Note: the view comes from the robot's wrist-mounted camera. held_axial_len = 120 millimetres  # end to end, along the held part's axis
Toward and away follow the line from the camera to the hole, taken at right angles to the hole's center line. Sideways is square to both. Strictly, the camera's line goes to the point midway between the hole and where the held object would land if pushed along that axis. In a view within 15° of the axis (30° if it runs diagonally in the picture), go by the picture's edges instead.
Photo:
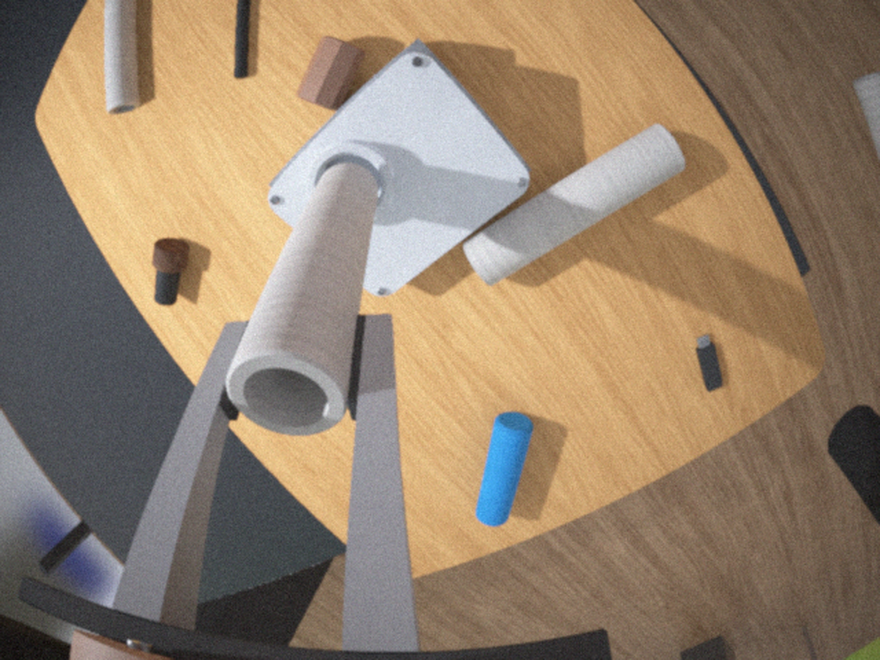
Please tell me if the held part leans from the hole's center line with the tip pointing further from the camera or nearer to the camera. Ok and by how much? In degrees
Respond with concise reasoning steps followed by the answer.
Tip at (347,191)
50 mm back along its center line: (329,244)
If it were straight, that would be at (328,244)
The difference has a component of 0.7 px nearer to the camera
At about 2.57 px/mm, that's 0.7 / 2.57 = 0.3 mm
Its tail end leans asin(0.3 / 50) = 0° that way
Final answer: 0 degrees
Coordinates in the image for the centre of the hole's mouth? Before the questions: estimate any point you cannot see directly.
(349,186)
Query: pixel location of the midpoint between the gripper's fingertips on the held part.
(307,324)
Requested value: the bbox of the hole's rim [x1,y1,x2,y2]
[318, 156, 381, 214]
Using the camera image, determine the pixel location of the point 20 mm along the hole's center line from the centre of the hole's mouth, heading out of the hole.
(343,202)
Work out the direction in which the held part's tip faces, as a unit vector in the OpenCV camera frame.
[-0.06, -0.63, 0.77]
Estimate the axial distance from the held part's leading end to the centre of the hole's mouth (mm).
7.0 mm
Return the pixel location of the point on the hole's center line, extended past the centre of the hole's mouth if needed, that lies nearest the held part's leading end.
(347,191)
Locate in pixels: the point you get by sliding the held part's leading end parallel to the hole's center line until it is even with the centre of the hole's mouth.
(349,186)
